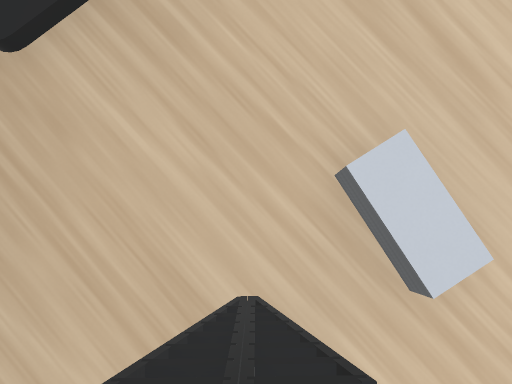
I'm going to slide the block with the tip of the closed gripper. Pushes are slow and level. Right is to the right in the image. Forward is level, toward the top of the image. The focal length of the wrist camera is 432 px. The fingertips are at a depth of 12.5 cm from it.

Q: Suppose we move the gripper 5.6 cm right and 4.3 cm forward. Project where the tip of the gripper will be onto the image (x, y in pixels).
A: (437, 171)

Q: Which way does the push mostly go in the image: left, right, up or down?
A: right

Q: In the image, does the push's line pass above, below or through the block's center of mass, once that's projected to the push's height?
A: Above it

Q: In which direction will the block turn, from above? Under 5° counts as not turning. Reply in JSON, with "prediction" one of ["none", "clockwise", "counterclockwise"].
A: {"prediction": "clockwise"}

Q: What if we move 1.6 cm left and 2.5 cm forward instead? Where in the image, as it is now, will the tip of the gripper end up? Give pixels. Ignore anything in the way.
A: (193, 231)
